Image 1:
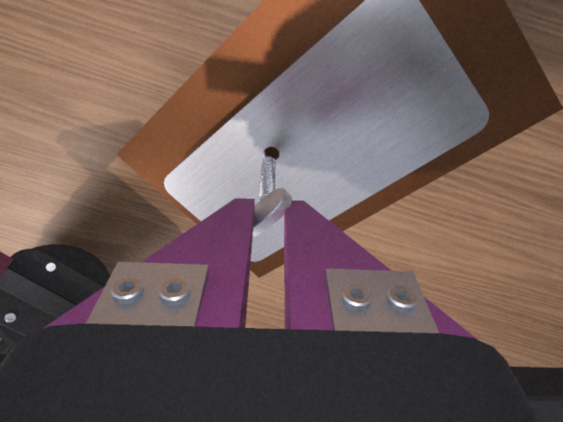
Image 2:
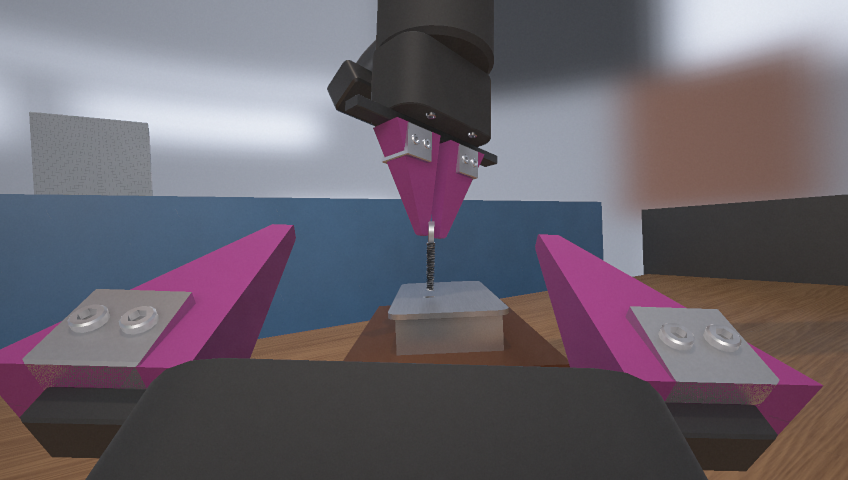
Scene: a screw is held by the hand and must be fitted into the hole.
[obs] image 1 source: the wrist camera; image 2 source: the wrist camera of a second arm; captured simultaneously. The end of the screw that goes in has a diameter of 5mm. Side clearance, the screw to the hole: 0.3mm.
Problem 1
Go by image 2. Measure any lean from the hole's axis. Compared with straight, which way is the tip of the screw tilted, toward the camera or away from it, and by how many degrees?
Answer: Toward the camera, 9°

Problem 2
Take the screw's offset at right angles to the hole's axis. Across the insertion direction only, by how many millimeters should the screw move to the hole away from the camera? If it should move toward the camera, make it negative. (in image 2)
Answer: +1.3 mm

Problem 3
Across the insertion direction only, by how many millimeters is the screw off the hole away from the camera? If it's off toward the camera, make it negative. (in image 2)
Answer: -1.3 mm

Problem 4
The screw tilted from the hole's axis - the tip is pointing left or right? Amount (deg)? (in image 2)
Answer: Left, 4 degrees
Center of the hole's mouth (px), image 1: [271, 154]
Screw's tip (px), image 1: [268, 162]
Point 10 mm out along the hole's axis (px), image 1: [266, 168]
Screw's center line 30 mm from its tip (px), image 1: [266, 208]
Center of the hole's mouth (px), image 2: [429, 296]
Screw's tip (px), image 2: [430, 290]
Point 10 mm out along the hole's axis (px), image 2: [428, 278]
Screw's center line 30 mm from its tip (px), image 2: [431, 235]
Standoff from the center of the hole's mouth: 3.5 mm
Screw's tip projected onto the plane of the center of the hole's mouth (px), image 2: [430, 297]
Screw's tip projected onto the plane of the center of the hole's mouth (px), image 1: [270, 157]

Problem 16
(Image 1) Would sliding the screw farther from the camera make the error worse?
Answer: Yes

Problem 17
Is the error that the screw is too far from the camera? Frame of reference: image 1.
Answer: Yes
